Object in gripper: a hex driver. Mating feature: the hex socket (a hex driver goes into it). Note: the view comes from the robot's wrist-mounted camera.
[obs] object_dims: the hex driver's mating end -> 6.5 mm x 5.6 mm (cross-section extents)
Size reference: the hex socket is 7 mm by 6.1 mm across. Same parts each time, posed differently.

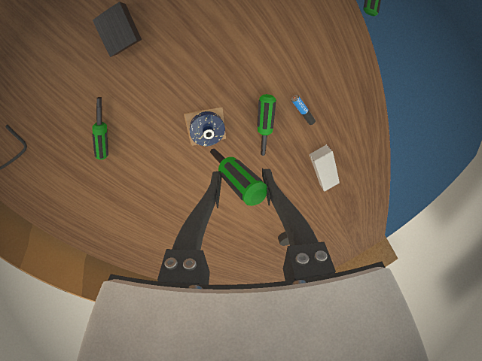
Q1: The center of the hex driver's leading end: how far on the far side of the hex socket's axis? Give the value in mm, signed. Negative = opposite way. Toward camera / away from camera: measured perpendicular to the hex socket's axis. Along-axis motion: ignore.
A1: 2

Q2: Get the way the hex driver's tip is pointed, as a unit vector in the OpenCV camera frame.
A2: [-0.48, -0.49, 0.73]

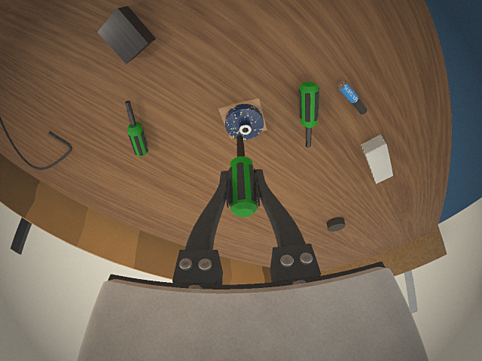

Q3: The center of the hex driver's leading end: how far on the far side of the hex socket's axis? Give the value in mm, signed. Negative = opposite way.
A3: -3

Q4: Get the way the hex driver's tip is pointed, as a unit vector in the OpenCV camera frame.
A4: [-0.04, -0.78, 0.62]

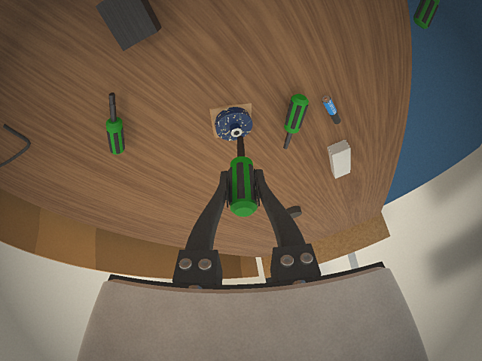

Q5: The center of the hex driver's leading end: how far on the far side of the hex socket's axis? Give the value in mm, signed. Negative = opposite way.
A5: -10

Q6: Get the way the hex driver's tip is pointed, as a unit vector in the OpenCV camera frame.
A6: [-0.03, -0.77, 0.64]

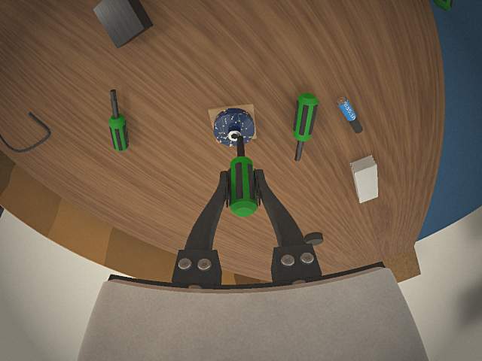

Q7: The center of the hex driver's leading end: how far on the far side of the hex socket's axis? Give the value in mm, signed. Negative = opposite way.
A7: 2

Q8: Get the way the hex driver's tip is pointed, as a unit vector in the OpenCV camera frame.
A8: [-0.03, -0.77, 0.64]

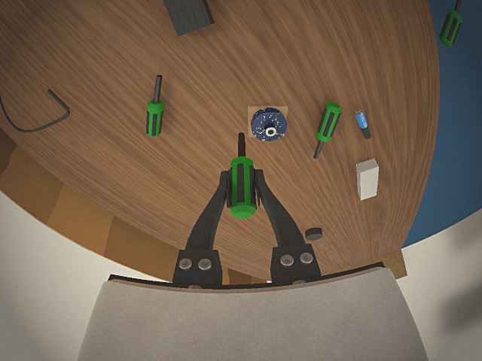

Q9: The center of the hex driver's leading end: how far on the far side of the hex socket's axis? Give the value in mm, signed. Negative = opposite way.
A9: -20

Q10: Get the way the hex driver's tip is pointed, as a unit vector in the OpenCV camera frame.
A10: [-0.01, -0.83, 0.56]

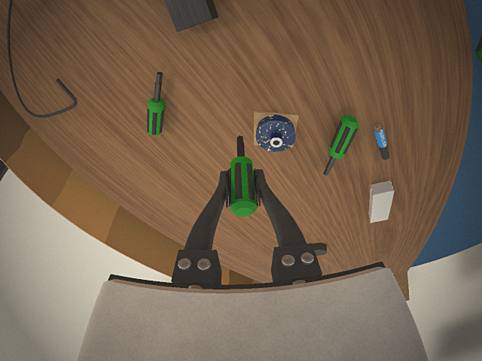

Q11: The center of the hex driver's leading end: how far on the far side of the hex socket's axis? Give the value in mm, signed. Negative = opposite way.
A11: -5

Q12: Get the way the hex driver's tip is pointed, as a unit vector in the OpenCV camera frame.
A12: [-0.03, -0.77, 0.64]
